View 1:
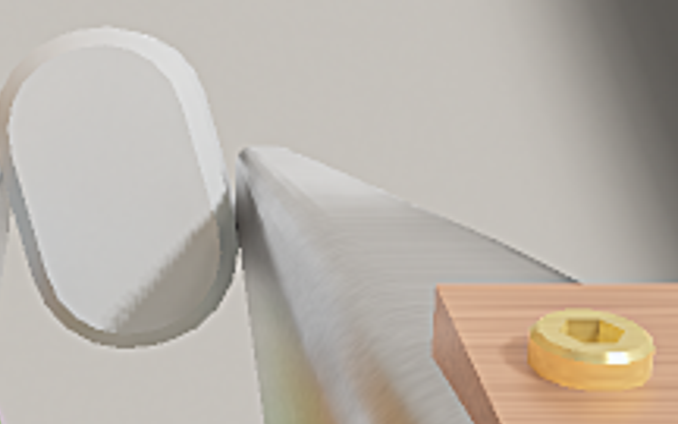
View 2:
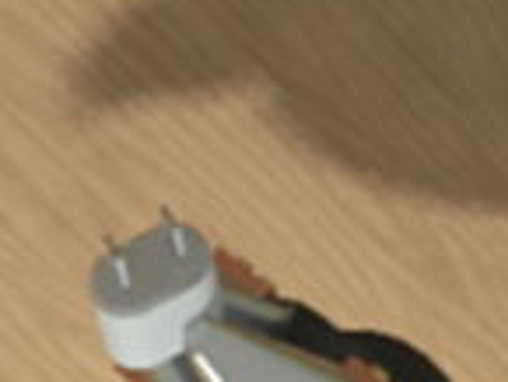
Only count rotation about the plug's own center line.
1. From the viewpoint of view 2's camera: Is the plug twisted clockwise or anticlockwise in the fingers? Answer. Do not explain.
Clockwise
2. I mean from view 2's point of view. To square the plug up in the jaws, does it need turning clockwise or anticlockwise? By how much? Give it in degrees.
Anticlockwise, 16 degrees
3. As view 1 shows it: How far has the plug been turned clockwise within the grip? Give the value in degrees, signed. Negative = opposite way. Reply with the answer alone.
-16
